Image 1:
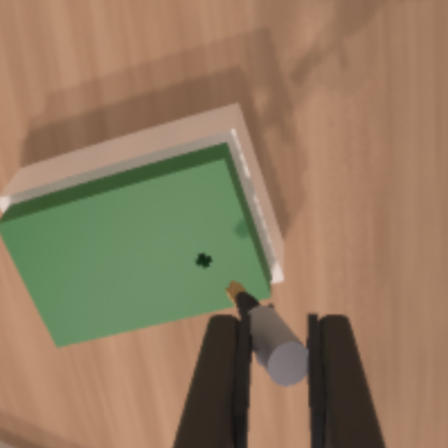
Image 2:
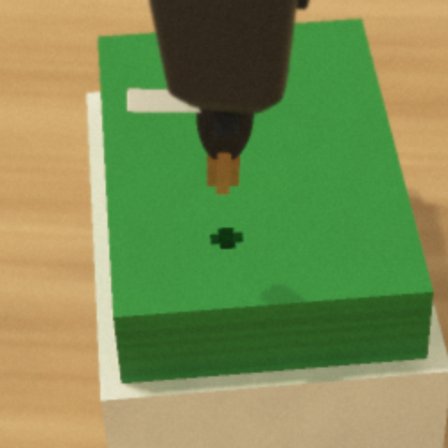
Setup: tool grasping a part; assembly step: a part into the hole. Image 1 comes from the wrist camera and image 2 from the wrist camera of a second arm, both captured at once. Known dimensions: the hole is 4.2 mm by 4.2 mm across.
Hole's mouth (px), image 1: [203, 260]
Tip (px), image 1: [233, 288]
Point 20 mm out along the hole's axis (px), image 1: [196, 305]
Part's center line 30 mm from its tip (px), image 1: [277, 348]
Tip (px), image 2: [222, 180]
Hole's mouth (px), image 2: [226, 238]
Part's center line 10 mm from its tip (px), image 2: [224, 131]
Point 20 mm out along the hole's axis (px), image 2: [220, 102]
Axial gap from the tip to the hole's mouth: 15 mm
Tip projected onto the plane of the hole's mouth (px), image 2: [227, 281]
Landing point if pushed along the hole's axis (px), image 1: [236, 255]
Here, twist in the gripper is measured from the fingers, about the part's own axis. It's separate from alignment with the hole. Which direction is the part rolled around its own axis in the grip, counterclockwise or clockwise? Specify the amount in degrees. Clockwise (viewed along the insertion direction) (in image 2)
Counterclockwise, 13 degrees
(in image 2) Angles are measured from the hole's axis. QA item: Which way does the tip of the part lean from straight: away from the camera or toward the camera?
The tip leans 21° away from the camera.
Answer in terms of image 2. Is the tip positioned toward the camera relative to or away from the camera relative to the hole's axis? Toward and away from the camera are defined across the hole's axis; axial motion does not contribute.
Toward
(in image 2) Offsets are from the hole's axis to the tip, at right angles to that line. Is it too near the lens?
Yes
